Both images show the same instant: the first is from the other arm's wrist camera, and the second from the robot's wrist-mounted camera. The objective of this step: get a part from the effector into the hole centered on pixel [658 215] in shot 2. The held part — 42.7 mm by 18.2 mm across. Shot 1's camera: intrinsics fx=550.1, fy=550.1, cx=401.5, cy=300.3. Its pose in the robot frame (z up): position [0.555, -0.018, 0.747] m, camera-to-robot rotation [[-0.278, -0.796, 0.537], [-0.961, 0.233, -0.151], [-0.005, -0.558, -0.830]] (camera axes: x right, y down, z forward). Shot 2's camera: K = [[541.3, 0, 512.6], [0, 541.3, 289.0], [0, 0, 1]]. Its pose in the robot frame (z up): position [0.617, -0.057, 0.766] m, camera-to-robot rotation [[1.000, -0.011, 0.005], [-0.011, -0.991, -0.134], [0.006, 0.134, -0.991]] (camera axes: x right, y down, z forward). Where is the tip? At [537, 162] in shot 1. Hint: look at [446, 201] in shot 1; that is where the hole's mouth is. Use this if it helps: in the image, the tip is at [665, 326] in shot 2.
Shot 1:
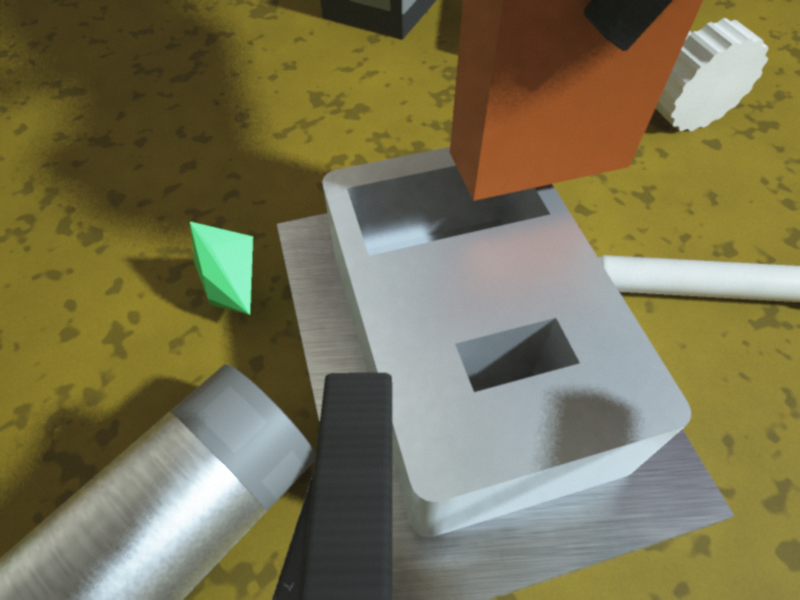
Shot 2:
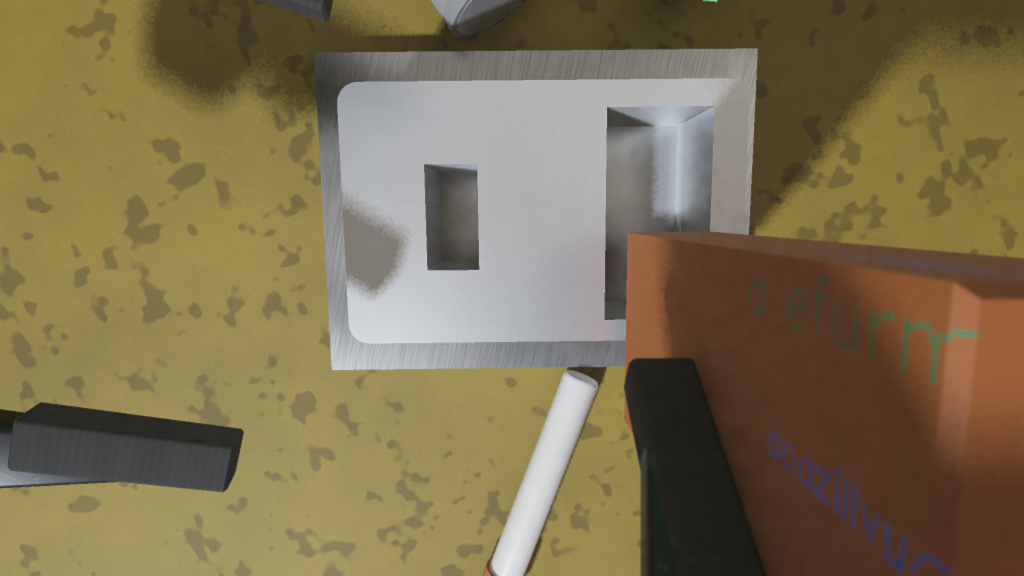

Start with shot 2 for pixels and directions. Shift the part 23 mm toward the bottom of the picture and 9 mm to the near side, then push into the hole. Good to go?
No. That move goes the wrong way. Shift the part 23 mm toward the top of the picture and 9 mm to the near side. Then guide it straight in.

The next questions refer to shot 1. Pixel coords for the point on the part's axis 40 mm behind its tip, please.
[577, 10]

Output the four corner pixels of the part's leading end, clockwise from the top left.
[453, 157], [593, 128], [622, 168], [475, 200]

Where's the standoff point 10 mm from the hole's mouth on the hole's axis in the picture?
[449, 172]

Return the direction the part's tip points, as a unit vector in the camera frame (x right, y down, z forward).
[0.00, 0.56, 0.83]

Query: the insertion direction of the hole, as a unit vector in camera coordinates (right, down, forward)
[0.00, 0.56, 0.83]

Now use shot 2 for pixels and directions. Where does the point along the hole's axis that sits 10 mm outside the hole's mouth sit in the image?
[670, 215]

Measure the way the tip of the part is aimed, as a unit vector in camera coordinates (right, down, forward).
[-0.01, -0.14, 0.99]

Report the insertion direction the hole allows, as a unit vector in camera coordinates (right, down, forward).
[-0.01, -0.13, 0.99]

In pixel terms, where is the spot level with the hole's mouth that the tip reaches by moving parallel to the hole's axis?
[657, 321]

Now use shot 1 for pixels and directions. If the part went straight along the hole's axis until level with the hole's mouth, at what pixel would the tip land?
[532, 181]
